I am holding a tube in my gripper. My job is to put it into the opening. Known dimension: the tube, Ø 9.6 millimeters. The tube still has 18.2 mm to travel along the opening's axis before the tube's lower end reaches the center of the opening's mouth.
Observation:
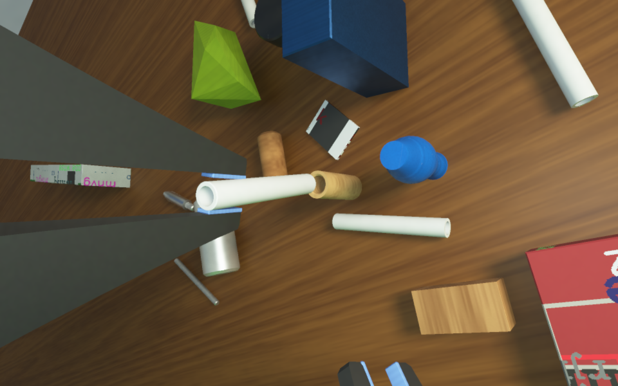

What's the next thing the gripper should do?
Tilt the tube's back end 6.0 deg toward the top of the picture and 9.6 deg away from the viewer, pivoting on its leading end. Move the tube 7.9 mm away from the viewer. Then guide it straight in.
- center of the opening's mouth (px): (316, 184)
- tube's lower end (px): (306, 183)
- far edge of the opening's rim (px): (309, 183)
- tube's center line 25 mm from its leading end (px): (277, 187)
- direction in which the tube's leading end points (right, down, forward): [0.49, -0.08, 0.87]
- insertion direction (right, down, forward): [0.62, 0.04, 0.78]
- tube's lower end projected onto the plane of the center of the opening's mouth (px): (329, 185)
